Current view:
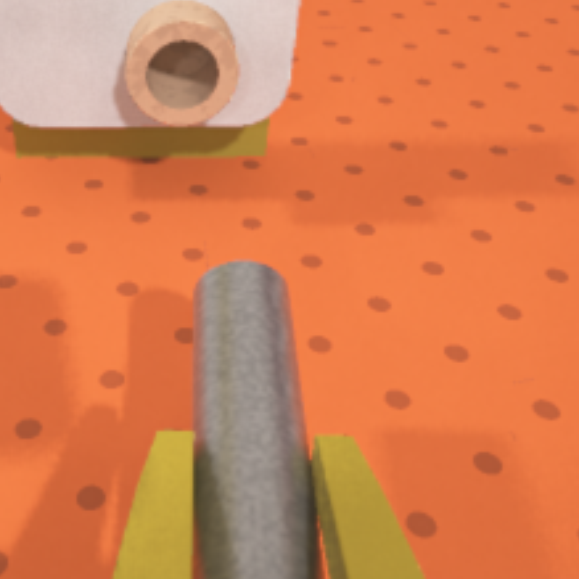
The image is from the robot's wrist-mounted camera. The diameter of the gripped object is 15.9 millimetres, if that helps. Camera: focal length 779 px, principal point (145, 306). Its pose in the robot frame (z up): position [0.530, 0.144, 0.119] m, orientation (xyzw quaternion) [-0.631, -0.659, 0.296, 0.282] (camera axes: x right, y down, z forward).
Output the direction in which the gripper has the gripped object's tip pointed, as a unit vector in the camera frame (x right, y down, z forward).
[0.05, -0.70, 0.72]
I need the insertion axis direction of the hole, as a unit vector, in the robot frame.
[-1.00, -0.05, 0.00]
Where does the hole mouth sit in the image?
(182, 75)
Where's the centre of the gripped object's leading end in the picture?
(240, 292)
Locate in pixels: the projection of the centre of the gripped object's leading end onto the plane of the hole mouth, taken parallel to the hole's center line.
(212, 103)
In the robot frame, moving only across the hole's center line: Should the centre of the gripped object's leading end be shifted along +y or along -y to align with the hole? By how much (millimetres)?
7 mm -y
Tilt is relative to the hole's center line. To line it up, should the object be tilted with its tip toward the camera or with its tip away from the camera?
Tilt it 1.9° with its tip away from the camera.
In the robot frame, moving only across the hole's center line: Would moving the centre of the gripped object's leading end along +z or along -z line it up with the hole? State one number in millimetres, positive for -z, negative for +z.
-7
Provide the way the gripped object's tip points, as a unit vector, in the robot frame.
[-1.00, 0.00, 0.04]
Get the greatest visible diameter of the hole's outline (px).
74
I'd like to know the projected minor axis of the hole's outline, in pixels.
68
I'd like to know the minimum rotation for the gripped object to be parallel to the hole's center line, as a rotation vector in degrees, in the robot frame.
[0, -2, 3]
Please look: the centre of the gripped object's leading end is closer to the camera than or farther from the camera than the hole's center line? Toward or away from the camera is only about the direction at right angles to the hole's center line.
Farther
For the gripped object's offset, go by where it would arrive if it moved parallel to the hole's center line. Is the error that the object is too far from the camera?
Yes
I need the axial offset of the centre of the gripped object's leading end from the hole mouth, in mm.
66
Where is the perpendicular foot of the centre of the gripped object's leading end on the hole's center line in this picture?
(200, 260)
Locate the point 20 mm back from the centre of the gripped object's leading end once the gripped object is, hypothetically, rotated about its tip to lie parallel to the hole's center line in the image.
(253, 381)
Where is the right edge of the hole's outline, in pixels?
(218, 70)
